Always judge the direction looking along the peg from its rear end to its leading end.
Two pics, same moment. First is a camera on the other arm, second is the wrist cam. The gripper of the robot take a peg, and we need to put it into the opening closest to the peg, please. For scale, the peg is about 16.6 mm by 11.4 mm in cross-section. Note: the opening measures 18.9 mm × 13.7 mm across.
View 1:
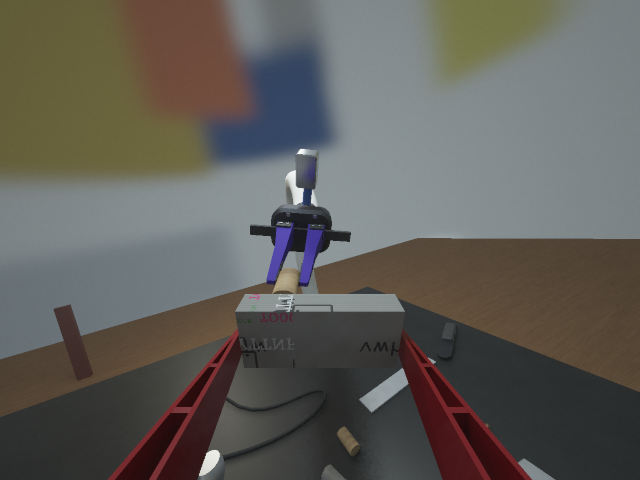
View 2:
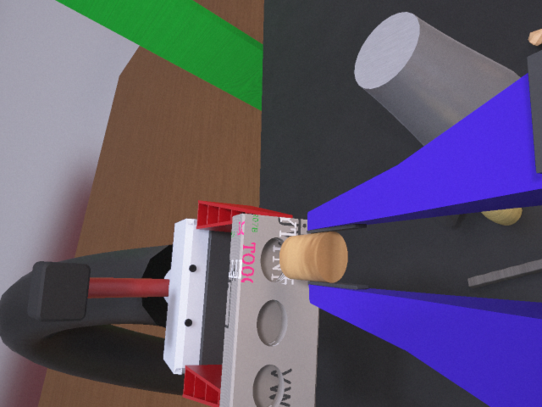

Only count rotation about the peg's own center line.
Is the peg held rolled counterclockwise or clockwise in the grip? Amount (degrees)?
4° clockwise
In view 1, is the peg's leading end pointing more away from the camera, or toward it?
Toward
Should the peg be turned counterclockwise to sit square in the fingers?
Yes
